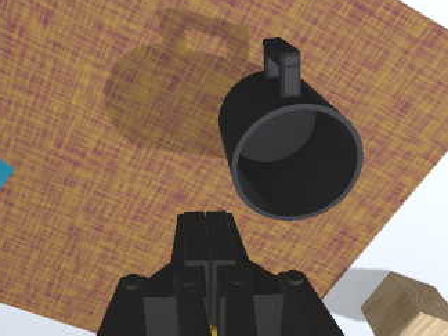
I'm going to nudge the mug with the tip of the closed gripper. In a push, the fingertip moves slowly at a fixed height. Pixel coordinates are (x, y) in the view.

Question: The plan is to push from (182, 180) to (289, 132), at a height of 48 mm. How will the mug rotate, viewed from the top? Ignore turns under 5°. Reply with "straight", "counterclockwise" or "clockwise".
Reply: straight
